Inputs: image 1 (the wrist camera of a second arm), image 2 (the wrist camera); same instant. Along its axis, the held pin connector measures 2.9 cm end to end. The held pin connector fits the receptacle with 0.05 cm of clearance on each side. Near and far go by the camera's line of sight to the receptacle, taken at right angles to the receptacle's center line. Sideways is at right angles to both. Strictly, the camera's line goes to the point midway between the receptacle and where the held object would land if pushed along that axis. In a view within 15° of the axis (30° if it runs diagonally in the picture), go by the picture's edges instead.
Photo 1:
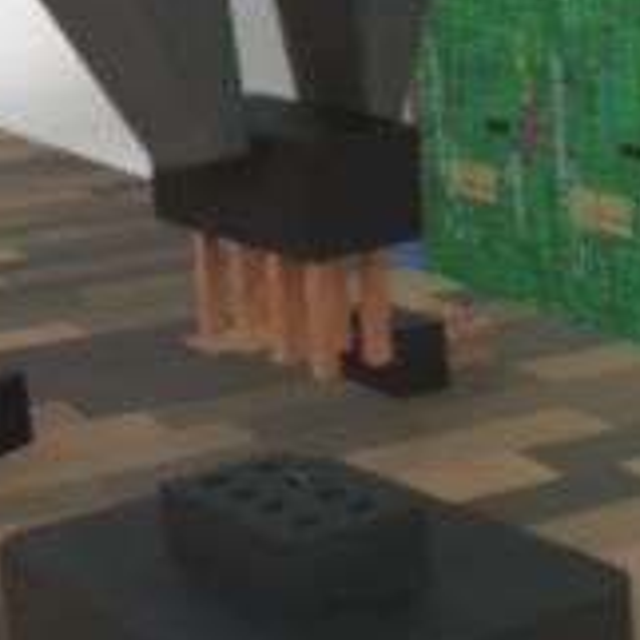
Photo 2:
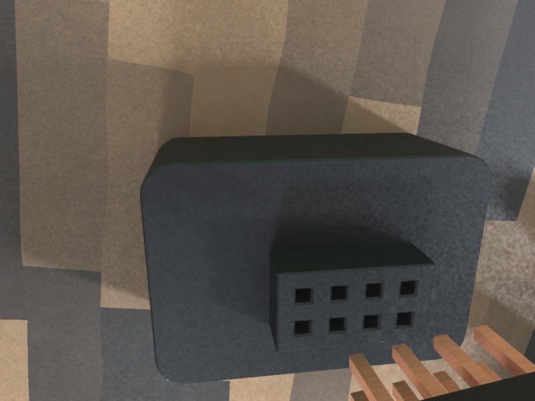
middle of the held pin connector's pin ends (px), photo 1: (293, 348)
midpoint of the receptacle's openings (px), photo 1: (287, 492)
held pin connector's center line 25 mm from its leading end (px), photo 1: (281, 151)
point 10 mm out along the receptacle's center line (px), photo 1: (279, 418)
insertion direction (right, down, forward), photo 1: [0.06, 0.95, 0.29]
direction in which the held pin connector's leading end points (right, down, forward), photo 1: [0.02, 0.94, 0.35]
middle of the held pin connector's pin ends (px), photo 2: (418, 364)
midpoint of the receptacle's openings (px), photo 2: (355, 308)
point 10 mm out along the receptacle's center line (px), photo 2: (372, 335)
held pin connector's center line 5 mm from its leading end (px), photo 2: (434, 383)
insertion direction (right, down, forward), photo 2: [-0.14, -0.31, 0.94]
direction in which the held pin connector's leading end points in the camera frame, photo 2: [-0.21, -0.30, 0.93]
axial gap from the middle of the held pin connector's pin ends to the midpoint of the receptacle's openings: 20.1 mm
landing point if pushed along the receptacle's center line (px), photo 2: (376, 305)
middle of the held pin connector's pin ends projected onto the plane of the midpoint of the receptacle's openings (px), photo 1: (308, 499)
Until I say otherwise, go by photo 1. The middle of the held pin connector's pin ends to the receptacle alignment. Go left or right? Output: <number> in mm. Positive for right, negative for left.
-2.7
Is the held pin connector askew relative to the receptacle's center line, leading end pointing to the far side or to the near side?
far side
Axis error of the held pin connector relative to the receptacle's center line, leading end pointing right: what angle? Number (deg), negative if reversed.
-2
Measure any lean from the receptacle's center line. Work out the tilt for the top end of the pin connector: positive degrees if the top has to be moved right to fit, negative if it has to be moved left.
-2°
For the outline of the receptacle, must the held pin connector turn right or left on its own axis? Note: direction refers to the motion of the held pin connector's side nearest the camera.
left
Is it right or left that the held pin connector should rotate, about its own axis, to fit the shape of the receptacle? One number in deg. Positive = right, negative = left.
-5
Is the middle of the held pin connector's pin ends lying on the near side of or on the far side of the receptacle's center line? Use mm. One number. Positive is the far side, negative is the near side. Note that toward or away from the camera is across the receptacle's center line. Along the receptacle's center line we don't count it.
-4.0
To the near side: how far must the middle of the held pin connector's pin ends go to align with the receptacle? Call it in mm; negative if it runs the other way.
-4.0
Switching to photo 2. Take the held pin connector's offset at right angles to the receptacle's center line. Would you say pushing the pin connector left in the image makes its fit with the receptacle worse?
No
